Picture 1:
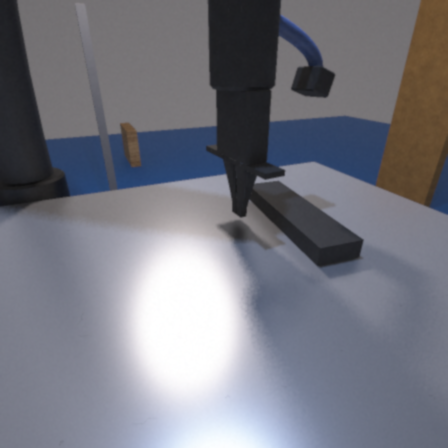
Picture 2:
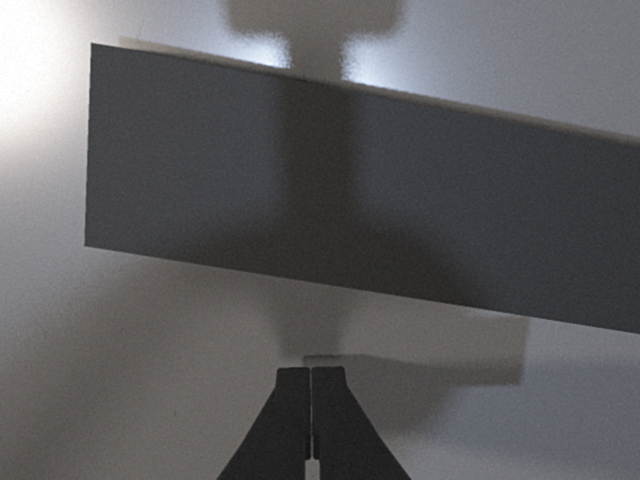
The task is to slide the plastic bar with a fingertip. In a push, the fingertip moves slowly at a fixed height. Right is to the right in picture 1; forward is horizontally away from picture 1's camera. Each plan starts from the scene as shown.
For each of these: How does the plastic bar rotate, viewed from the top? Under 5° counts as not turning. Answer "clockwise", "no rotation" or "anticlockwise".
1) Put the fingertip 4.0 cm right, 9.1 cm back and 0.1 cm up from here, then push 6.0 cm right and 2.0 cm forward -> anticlockwise
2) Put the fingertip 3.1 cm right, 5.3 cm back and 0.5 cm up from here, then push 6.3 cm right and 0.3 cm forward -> anticlockwise
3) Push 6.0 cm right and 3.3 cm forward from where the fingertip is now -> clockwise
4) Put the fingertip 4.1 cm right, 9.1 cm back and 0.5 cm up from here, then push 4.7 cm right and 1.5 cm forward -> anticlockwise
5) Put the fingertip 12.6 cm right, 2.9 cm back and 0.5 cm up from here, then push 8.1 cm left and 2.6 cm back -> clockwise
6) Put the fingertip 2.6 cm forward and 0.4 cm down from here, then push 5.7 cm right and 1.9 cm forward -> clockwise
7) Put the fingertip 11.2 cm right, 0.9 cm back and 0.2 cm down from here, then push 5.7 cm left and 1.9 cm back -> clockwise
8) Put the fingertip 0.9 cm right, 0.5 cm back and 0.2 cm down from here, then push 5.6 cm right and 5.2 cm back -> anticlockwise
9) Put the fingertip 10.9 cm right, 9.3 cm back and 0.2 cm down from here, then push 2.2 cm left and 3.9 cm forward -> no rotation
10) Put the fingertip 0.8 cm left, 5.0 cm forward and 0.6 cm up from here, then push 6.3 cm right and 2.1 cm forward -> clockwise
